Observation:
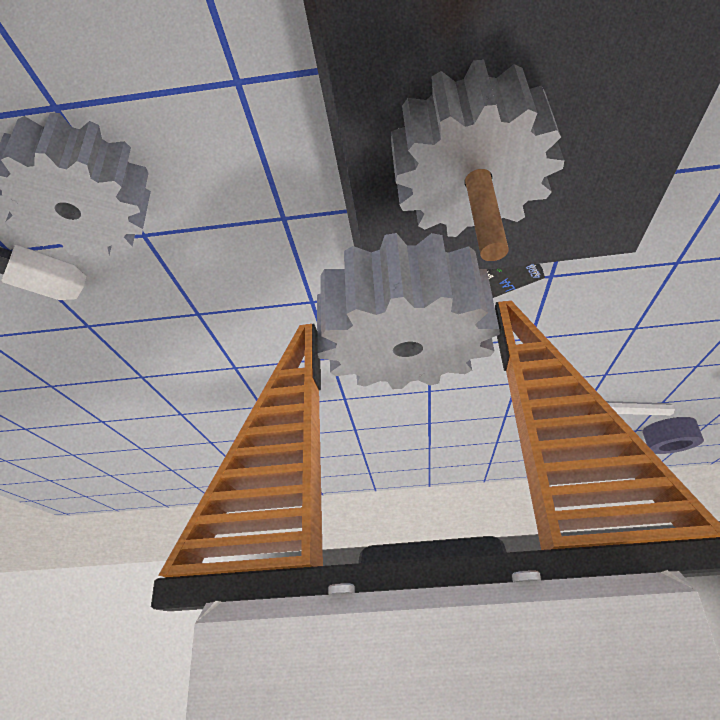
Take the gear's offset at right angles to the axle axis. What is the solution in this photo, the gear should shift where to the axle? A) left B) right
B

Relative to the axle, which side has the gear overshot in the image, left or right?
Left

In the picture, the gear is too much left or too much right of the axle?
Too much left

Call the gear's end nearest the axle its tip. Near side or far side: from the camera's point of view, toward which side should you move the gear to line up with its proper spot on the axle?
Near side

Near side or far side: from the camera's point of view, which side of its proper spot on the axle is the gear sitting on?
Far side
